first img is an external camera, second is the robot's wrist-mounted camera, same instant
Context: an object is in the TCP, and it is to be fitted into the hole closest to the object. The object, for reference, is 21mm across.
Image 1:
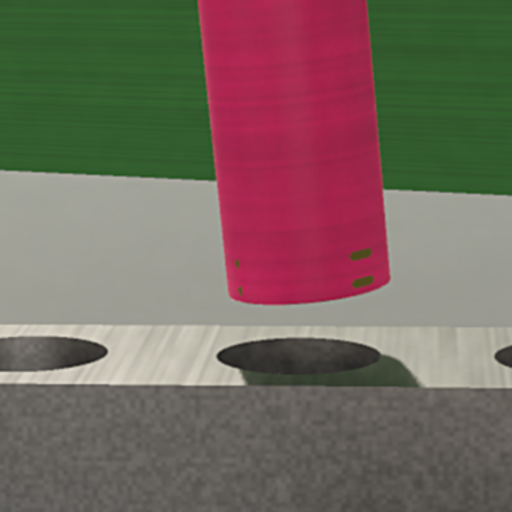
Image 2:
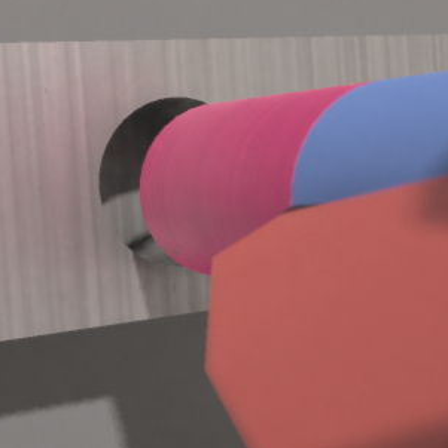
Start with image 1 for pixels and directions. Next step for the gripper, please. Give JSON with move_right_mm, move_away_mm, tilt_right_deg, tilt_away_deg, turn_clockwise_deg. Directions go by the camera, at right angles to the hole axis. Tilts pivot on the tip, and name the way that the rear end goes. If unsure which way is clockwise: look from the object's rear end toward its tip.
{"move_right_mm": -1.4, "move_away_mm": 1.1, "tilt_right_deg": 5, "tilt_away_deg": 0, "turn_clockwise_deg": 0}
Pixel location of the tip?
(309, 289)
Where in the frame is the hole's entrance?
(298, 355)
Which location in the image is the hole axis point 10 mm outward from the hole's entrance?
(298, 280)
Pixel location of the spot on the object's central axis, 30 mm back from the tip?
(287, 56)
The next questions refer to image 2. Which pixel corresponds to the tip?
(222, 189)
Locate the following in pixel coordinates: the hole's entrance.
(180, 181)
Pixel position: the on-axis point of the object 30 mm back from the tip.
(330, 194)
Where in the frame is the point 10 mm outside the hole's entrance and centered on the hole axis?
(214, 181)
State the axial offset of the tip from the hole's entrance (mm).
9 mm
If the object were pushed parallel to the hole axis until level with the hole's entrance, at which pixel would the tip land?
(191, 188)
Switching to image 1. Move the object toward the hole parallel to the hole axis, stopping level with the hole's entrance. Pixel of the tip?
(309, 357)
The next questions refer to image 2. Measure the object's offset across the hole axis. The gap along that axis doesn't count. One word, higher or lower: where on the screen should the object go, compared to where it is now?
higher
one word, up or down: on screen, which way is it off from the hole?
down
